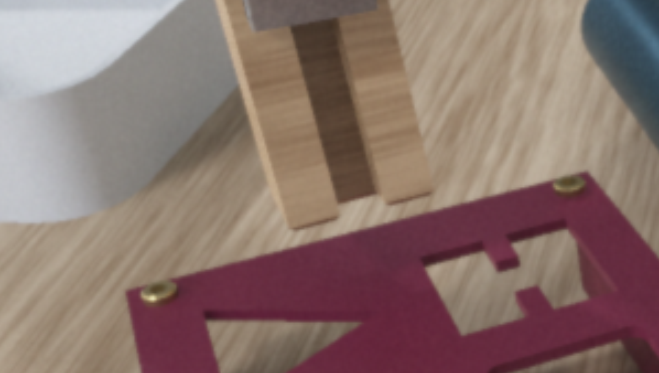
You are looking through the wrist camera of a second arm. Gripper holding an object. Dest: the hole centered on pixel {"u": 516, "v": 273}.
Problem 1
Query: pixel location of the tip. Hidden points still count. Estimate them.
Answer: (351, 196)
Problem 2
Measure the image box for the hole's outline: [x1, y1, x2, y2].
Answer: [423, 219, 612, 333]
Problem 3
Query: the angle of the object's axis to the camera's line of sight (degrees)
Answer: 74°
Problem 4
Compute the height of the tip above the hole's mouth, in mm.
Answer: 13.4 mm
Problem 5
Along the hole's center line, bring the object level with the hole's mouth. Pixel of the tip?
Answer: (366, 263)
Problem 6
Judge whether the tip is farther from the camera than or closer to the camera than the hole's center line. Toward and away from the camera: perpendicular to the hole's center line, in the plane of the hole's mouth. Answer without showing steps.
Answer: Farther
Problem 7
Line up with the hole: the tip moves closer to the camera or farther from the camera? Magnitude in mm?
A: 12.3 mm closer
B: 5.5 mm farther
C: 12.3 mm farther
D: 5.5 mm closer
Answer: A
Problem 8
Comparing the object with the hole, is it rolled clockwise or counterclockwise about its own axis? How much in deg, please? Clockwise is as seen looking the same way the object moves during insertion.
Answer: 0°
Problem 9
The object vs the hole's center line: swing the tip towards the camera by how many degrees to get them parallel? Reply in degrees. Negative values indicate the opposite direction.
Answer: -11
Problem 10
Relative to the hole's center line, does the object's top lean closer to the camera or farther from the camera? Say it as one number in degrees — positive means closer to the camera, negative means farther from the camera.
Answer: -11
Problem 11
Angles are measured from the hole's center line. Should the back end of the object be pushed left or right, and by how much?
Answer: Right, 3°
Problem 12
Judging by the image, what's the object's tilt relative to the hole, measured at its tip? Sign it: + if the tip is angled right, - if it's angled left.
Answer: 3°
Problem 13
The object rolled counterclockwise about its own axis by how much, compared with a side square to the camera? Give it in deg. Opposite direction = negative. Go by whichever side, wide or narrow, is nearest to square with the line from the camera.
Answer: 6
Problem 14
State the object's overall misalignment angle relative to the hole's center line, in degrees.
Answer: 12°
